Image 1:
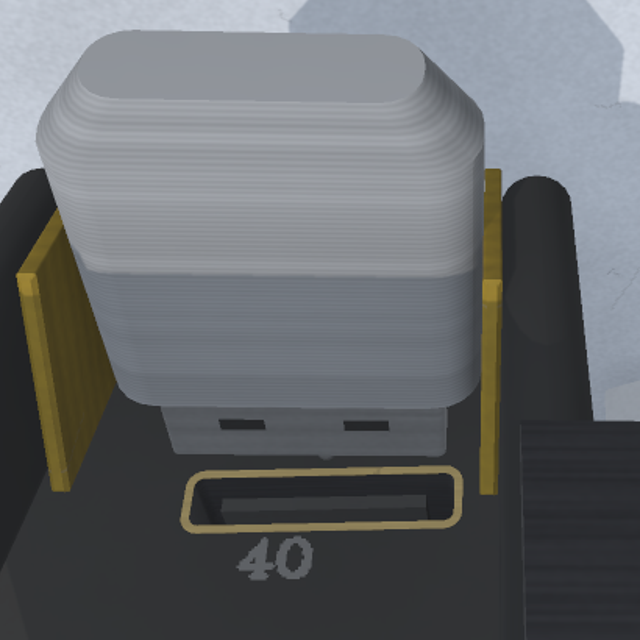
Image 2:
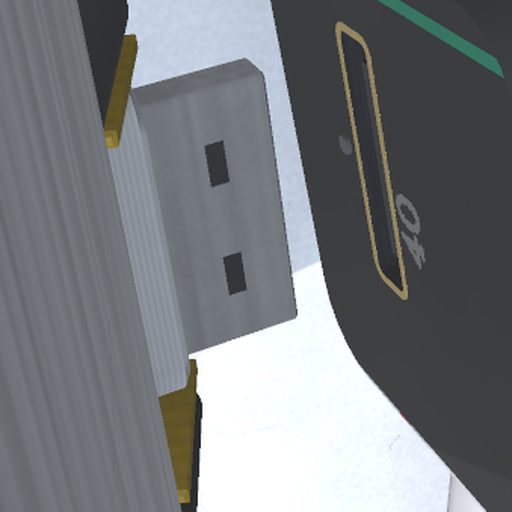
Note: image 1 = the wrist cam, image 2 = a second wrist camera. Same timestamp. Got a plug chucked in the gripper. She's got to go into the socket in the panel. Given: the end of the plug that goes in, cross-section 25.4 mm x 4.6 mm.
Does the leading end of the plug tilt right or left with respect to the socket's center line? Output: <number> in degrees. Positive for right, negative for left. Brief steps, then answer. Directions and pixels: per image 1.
Leading end at (312, 435)
30 mm back along its center line: (279, 231)
If it were straight, that would be at (256, 235)
The difference has a component of 23.4 px right
At about 13.02 px/mm, that's 23.4 / 13.02 = 1.8 mm
Its tail end leans asin(1.8 / 30) = 3° that way, so its leading end points left
=> -3
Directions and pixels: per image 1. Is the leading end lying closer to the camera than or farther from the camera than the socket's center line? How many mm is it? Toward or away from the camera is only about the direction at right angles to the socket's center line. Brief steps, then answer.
Image 1: leading end at (312, 435), socket at (322, 499)
Image 2: leading end at (273, 191), socket at (372, 165)
Let g be the gap along the axis, d the offset away from image 1's camera, and s the offset to the right in image 1
s ≈ 0.7 mm
In image 1 it looks 6.0 mm out along the axis: 0.5 g + 0.87 d = 6.0
In image 2 it looks 9.3 mm out along the axis: 0.94 g + 0.33 d - 0.07 s = 9.3
Solving: g = 9.4 mm, d = 1.5 mm
=> farther, 1.5 mm
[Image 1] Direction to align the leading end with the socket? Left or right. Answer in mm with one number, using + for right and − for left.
-0.7
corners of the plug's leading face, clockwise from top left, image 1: (180, 413), (447, 415), (445, 457), (172, 455)
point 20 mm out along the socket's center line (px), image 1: (291, 389)
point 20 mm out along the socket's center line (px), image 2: (170, 242)
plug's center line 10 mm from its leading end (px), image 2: (169, 223)
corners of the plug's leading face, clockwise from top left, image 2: (245, 54), (264, 72), (299, 320), (280, 297)
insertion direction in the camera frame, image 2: [0.90, -0.33, 0.28]
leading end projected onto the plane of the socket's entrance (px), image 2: (364, 157)
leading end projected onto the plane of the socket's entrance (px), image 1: (325, 483)
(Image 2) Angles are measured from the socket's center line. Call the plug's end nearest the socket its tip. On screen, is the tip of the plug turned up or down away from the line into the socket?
down
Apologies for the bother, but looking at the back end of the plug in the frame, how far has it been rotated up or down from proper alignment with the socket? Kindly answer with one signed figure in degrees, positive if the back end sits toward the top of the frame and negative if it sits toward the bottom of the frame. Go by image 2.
+3°
